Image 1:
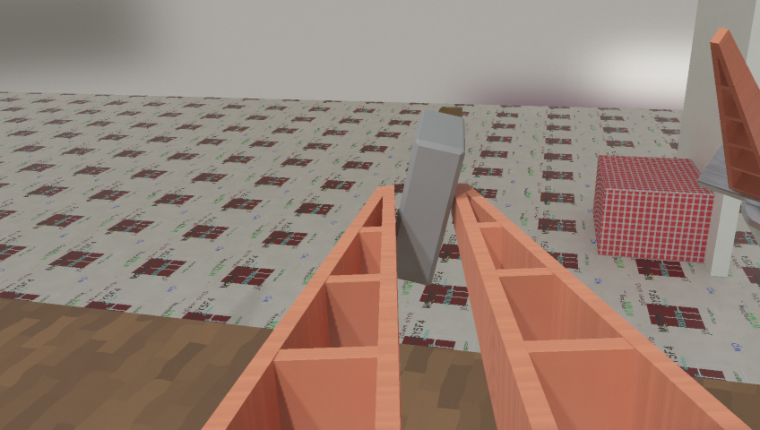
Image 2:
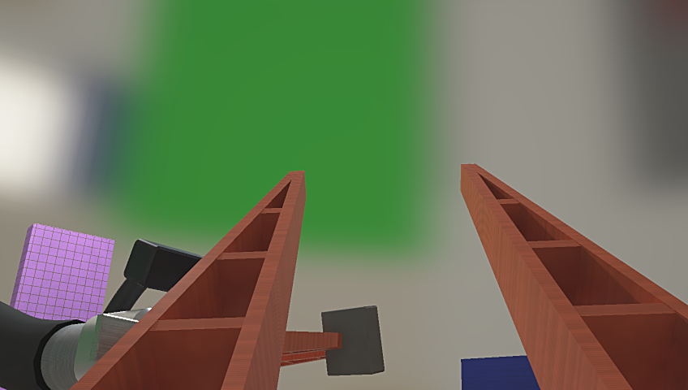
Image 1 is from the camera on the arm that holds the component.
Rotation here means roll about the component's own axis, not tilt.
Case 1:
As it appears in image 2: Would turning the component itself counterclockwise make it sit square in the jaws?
no
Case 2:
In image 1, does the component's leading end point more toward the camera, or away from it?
away
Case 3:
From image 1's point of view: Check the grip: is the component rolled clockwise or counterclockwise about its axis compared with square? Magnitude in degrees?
14° clockwise
